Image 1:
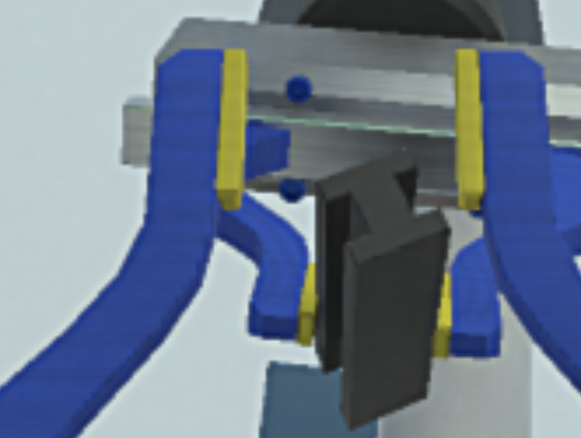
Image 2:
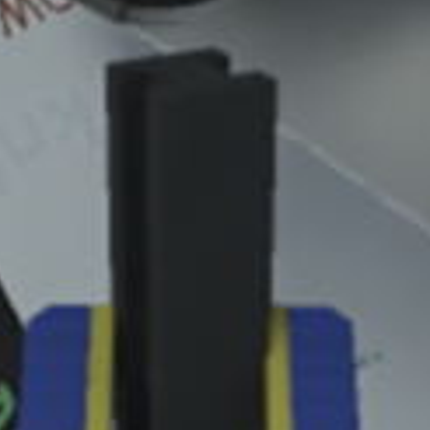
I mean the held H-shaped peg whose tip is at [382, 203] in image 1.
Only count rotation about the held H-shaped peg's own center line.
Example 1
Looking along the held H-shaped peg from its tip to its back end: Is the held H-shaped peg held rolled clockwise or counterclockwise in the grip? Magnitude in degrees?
29° counterclockwise
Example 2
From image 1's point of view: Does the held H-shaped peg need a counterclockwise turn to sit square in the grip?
no
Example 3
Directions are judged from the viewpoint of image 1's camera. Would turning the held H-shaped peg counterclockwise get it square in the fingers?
no
